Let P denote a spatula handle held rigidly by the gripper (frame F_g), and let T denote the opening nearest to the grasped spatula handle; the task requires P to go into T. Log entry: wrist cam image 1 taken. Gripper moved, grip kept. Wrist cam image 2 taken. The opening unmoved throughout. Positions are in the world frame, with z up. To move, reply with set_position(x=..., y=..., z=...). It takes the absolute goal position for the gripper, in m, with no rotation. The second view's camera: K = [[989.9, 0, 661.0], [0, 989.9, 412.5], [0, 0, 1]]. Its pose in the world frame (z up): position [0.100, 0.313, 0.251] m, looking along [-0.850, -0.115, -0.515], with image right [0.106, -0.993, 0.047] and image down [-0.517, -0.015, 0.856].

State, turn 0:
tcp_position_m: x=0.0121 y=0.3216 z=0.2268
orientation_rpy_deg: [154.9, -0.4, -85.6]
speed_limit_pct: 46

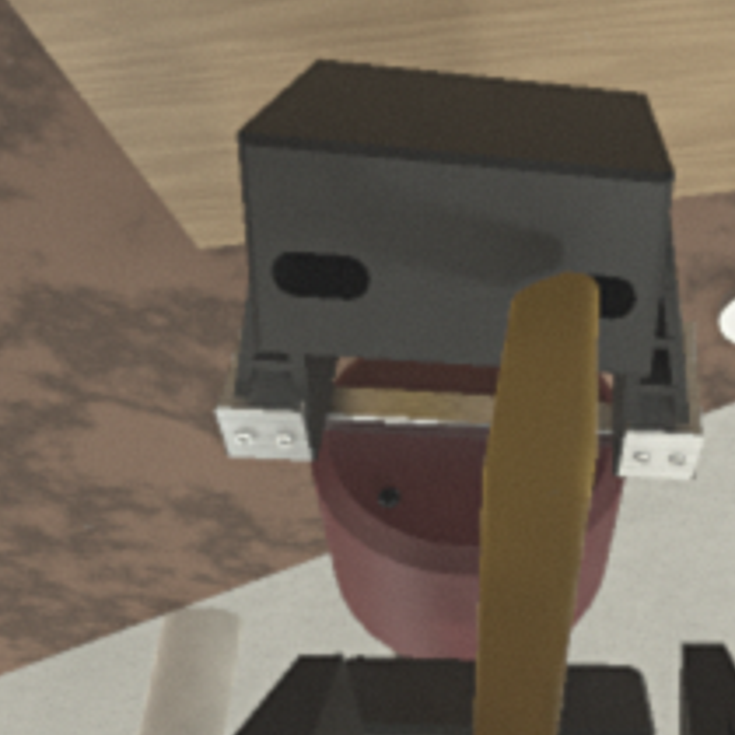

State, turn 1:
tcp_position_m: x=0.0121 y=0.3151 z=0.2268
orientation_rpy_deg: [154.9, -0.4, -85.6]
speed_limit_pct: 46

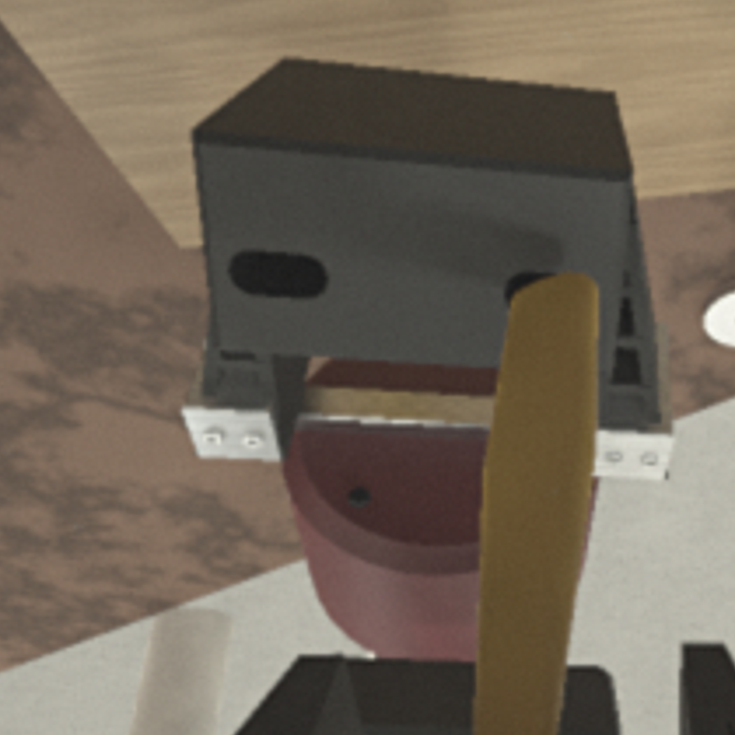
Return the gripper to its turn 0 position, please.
set_position(x=0.0121, y=0.3216, z=0.2268)
